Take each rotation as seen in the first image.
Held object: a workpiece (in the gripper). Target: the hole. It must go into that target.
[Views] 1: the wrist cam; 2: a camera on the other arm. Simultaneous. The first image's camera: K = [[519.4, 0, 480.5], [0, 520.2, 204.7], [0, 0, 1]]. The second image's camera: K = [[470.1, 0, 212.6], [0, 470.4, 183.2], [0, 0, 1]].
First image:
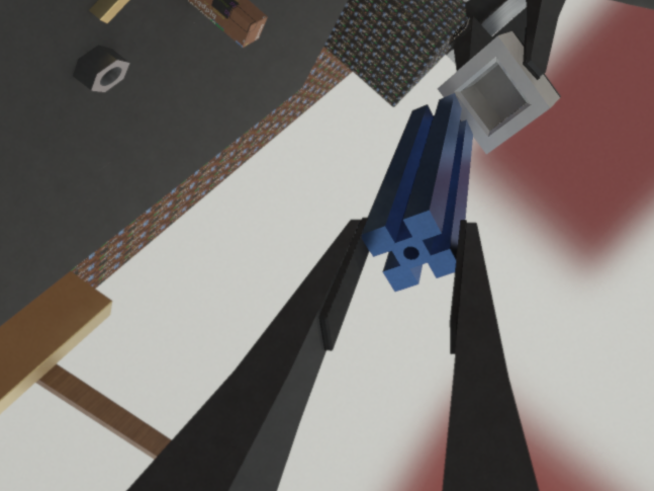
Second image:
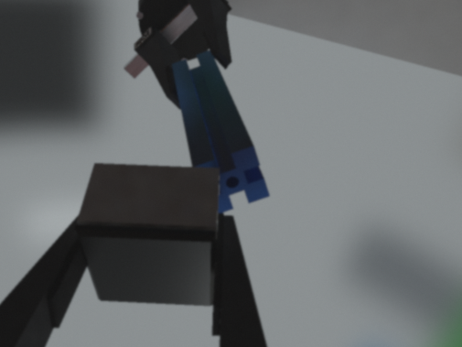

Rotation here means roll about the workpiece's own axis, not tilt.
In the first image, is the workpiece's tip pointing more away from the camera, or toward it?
away
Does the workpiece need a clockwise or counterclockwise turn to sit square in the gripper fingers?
clockwise
